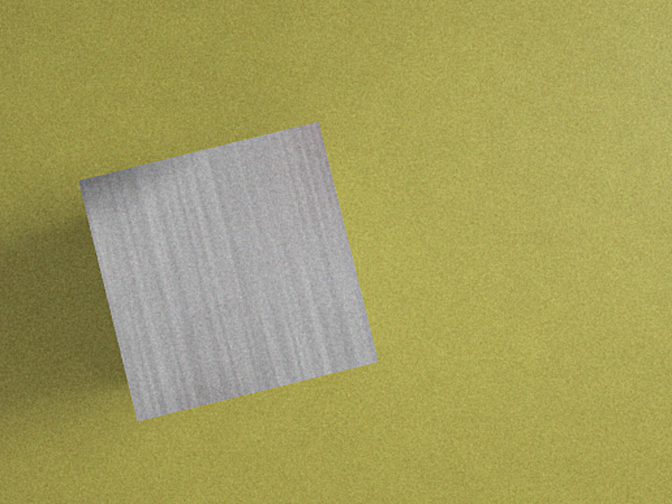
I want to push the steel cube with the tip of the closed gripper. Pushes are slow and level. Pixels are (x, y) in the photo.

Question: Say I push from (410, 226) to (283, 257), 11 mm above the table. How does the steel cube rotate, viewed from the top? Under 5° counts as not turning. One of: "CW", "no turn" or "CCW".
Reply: no turn
